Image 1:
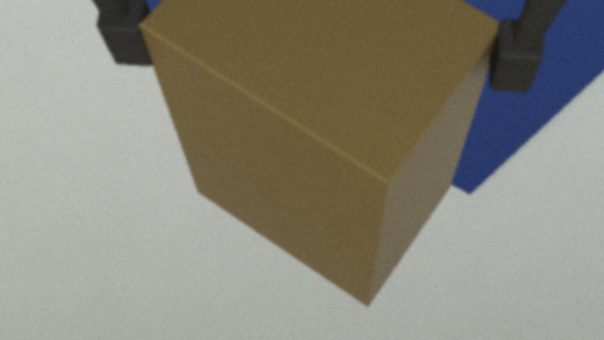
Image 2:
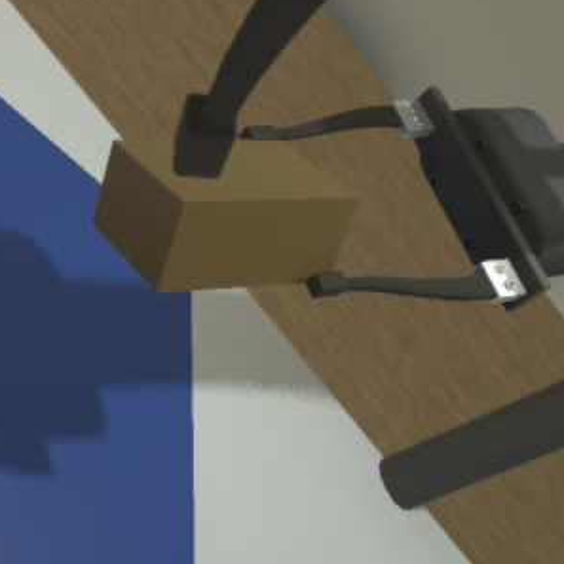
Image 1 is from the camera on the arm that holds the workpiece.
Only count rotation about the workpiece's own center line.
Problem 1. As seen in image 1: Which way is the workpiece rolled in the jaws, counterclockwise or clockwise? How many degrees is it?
clockwise, 30 degrees
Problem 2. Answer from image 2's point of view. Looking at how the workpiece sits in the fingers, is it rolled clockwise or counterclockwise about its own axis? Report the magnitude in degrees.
counterclockwise, 30 degrees
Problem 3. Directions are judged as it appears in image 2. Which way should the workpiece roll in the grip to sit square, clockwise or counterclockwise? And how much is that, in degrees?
clockwise, 30 degrees
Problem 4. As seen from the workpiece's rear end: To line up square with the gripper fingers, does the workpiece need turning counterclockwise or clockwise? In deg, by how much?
counterclockwise, 30 degrees
